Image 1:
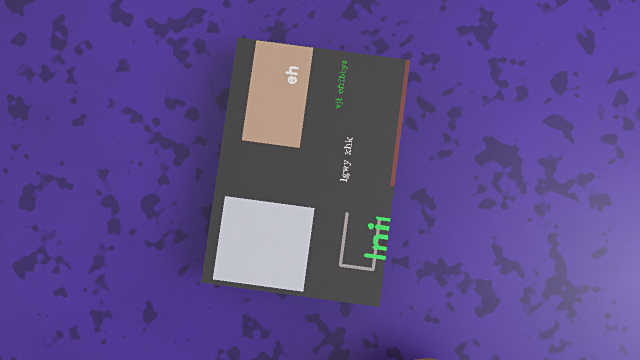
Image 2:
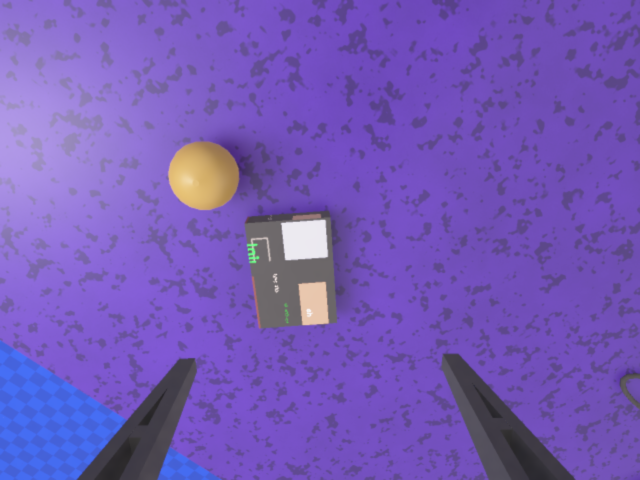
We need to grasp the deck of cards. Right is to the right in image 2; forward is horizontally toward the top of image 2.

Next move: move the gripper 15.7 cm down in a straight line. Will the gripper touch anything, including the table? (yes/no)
no
